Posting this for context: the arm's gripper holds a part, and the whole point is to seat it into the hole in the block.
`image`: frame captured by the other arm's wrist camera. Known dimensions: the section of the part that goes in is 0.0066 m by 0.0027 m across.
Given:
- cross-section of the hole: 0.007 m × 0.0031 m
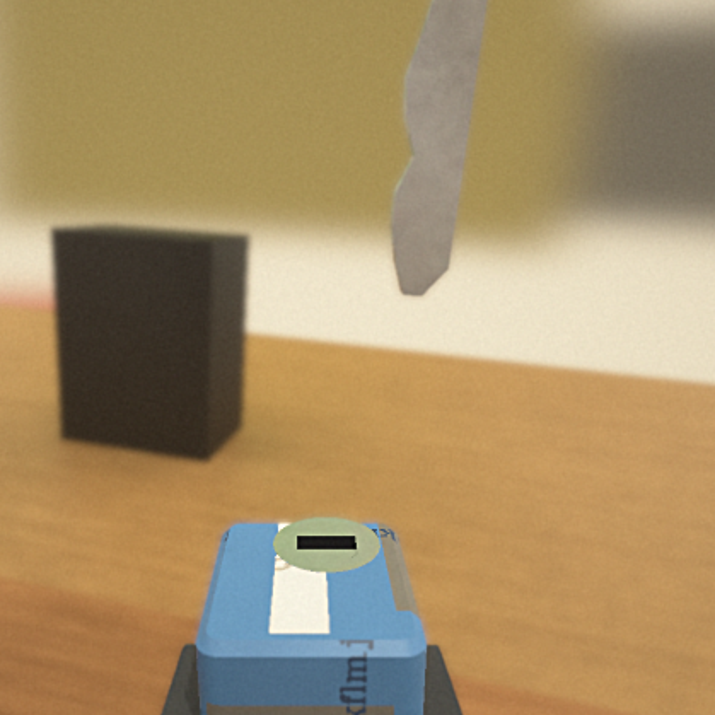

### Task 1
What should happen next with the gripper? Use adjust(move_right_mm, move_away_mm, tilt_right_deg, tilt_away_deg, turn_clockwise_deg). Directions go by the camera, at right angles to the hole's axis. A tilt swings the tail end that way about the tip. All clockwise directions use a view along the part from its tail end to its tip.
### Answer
adjust(-8.7, 0.7, -5, 2, -1)
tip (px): (410, 293)
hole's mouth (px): (326, 542)
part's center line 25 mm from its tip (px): (444, 18)
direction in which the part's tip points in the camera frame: [-0.06, 0.94, 0.33]
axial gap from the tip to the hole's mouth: 29.6 mm
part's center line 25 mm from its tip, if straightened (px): (420, 21)
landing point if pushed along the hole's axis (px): (401, 549)
